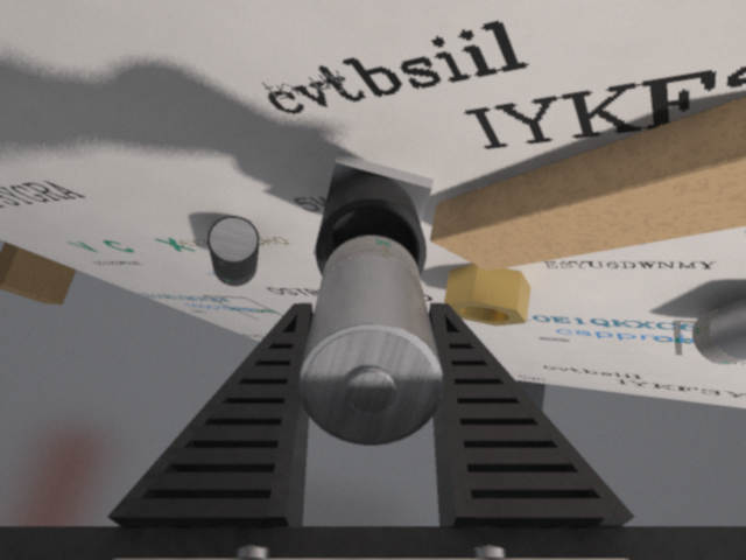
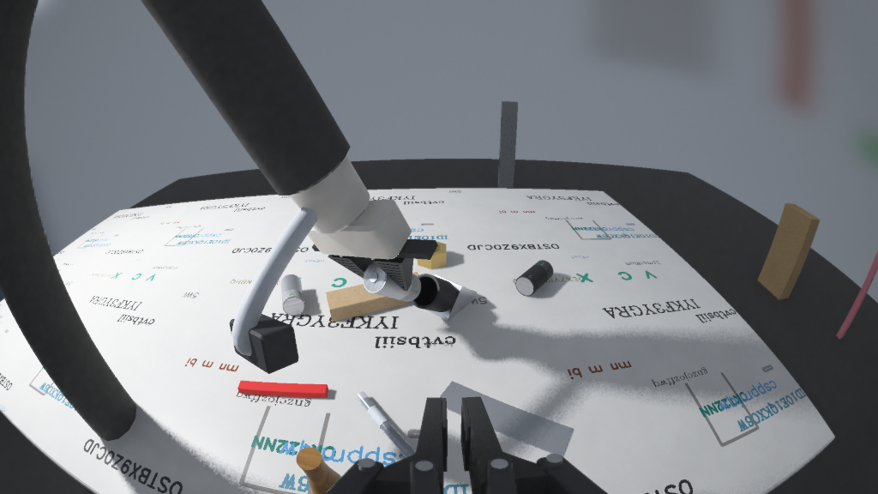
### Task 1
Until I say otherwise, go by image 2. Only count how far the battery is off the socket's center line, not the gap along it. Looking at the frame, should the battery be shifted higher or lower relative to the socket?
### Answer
Higher

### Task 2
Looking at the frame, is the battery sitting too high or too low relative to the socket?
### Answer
Too low
